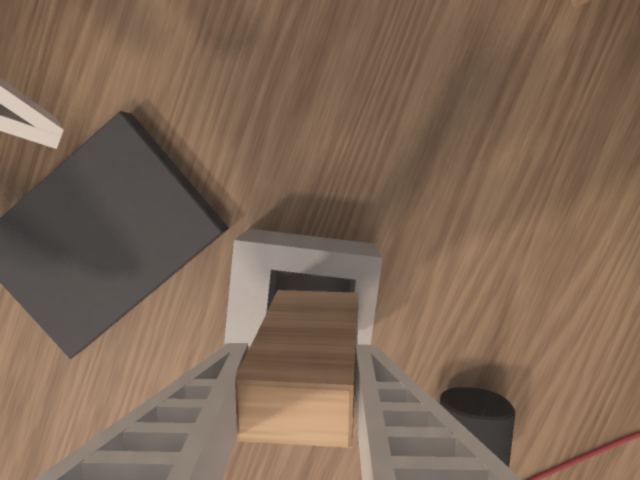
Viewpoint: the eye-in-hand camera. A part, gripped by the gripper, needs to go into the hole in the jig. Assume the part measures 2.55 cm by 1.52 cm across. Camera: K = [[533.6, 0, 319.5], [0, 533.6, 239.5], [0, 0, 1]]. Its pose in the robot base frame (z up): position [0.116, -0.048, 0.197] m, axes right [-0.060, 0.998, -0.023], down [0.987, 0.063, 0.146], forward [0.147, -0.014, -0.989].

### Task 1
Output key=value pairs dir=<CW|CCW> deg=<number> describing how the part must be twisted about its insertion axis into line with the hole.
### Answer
dir=CW deg=6.2
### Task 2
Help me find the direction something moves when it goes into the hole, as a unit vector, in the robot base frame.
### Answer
[0.00, 0.00, -1.00]
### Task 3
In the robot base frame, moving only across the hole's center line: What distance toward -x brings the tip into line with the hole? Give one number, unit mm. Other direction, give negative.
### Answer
+3.2
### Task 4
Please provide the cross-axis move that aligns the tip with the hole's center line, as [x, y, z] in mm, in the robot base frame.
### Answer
[-3.2, -2.8, 0.0]
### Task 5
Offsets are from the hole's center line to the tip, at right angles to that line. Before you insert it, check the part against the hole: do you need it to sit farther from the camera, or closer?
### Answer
Closer
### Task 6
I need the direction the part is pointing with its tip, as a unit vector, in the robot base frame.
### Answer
[-0.11, 0.06, -0.99]
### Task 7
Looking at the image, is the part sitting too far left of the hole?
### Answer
No
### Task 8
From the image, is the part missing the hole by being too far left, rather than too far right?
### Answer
No
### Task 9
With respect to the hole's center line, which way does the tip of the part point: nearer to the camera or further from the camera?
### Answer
Nearer
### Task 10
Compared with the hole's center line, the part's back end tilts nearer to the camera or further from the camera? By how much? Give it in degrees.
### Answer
Further, 6.6 degrees
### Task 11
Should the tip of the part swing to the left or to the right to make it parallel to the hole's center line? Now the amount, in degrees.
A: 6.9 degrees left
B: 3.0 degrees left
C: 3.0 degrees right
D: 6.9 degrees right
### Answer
B
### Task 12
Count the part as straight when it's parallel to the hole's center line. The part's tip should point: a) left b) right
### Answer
a
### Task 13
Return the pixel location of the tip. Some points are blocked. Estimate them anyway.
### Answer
(318, 312)
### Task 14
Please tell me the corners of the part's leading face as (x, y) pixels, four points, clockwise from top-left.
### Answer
(280, 291), (355, 294), (355, 333), (281, 330)
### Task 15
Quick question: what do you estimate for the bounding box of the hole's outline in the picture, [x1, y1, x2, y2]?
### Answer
[265, 269, 356, 331]
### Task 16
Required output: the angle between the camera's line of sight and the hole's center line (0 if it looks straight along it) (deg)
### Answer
15.0 degrees
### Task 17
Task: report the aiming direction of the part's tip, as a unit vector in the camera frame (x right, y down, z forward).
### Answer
[0.09, -0.25, 0.96]
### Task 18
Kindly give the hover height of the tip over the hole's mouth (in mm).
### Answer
2.7 mm
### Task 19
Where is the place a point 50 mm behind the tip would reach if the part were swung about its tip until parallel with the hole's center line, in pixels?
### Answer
(312, 374)
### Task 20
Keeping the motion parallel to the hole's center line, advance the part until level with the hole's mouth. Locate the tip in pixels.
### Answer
(318, 310)
